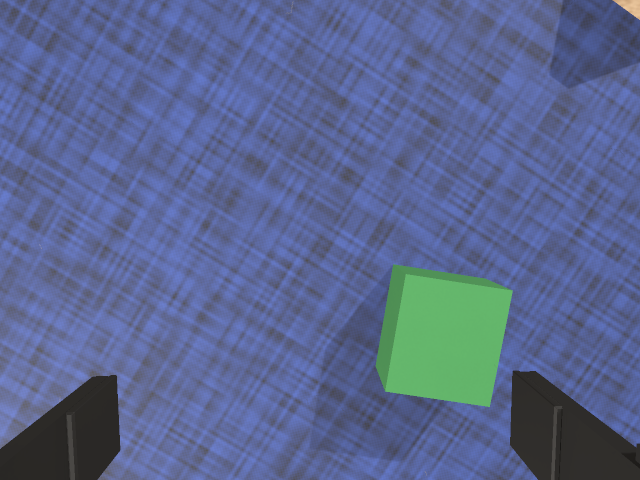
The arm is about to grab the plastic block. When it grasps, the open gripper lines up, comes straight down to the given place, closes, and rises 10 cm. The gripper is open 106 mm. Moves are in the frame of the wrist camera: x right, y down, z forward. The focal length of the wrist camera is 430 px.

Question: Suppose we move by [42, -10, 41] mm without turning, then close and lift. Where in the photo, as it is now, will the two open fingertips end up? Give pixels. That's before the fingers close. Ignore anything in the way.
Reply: [287, 339] and [576, 336]

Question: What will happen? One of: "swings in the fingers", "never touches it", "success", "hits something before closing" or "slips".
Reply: success

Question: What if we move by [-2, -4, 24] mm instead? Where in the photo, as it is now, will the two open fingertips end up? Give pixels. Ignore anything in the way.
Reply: [147, 369] and [473, 365]

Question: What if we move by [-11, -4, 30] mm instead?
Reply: [129, 364] and [440, 360]
